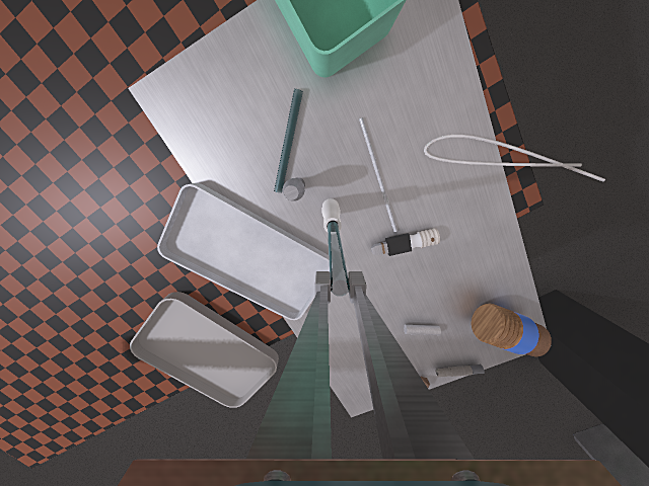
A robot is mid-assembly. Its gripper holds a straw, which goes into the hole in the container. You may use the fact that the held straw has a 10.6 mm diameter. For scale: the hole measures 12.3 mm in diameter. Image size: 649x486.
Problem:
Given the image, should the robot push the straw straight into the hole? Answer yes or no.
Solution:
Yes. It's lined up and straight, so guide it straight in.

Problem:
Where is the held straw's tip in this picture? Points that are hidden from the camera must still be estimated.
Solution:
(332, 226)

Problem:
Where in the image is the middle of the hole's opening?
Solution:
(332, 226)

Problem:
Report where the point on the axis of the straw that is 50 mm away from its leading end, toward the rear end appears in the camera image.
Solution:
(334, 243)

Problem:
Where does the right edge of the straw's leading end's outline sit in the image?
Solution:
(338, 226)

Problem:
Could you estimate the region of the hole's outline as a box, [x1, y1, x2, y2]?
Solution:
[326, 220, 338, 232]

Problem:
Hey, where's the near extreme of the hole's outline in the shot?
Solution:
(332, 220)

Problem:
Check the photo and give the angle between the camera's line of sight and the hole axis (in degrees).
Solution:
16 deg

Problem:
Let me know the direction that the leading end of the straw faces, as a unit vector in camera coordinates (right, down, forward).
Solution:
[0.00, -0.33, 0.94]

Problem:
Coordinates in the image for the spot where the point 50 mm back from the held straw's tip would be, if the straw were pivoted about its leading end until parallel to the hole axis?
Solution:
(334, 243)

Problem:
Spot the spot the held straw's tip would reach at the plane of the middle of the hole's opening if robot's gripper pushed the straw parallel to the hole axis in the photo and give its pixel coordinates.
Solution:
(332, 226)

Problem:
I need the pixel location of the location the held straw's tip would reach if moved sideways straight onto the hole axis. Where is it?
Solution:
(332, 226)
